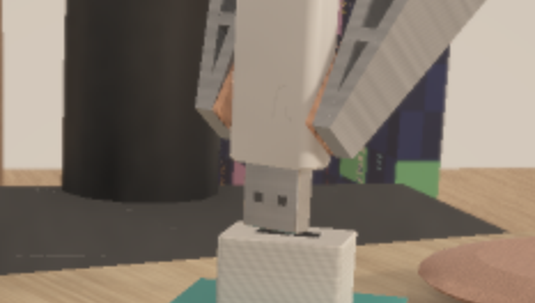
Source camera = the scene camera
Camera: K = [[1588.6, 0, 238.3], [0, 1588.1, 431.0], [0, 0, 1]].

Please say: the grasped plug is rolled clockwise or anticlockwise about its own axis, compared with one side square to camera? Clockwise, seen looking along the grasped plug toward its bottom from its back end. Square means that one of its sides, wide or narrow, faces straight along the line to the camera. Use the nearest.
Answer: Clockwise

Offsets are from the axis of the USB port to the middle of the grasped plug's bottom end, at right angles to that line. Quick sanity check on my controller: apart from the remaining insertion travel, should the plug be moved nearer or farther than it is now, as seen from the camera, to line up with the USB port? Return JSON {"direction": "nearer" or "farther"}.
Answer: {"direction": "farther"}

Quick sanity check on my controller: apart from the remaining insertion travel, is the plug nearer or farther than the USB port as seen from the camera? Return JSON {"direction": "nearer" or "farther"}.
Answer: {"direction": "nearer"}

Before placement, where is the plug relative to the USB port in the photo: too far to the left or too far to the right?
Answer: It's too far to the left.

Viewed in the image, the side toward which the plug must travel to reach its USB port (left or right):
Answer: Right

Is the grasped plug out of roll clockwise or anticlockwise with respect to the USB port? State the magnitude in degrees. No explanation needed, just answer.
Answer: Clockwise, 22 degrees

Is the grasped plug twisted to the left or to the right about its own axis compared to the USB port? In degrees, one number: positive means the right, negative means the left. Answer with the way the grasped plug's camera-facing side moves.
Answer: -22

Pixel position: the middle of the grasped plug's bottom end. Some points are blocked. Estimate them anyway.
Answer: [275, 228]

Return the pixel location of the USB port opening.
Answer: [288, 233]

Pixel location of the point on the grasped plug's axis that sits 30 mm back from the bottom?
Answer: [284, 62]

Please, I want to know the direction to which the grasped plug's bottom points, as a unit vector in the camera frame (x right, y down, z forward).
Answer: [-0.04, 0.95, 0.31]

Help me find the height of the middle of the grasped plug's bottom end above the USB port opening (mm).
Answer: 4.0 mm

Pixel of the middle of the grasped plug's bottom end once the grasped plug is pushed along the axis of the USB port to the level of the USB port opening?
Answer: [274, 249]
